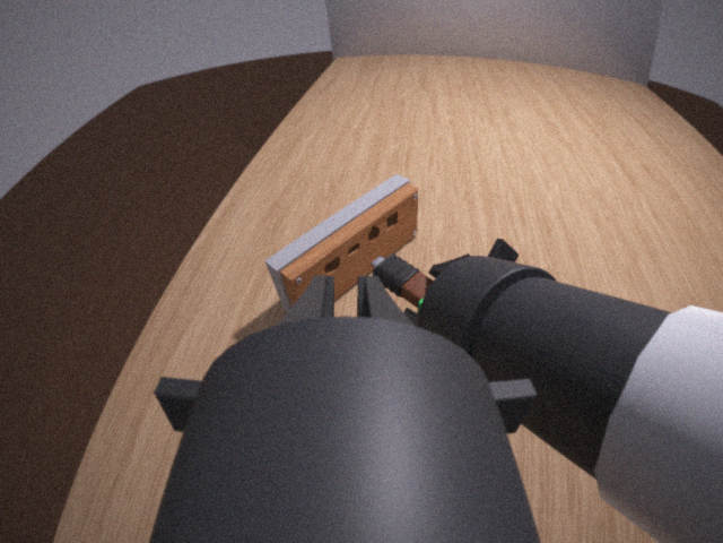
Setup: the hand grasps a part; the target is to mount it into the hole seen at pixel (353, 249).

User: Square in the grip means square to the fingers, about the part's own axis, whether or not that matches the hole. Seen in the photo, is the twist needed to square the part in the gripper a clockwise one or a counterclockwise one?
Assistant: It's a counterclockwise twist.
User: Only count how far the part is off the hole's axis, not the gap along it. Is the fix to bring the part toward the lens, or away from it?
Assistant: Away from the lens, 11.4 mm.
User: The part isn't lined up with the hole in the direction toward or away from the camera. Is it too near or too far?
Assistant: Too near
